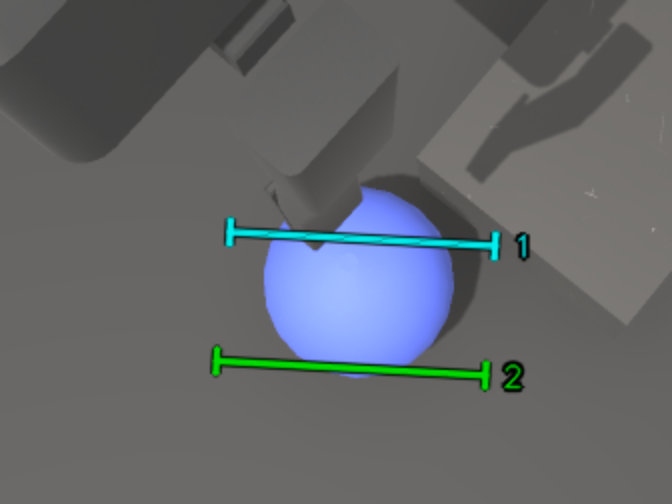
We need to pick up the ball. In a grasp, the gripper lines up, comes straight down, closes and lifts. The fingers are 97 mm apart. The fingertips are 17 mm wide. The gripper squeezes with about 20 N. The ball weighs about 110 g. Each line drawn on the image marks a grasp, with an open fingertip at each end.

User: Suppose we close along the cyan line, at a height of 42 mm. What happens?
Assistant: It's held firmly, and lifts cleanly.
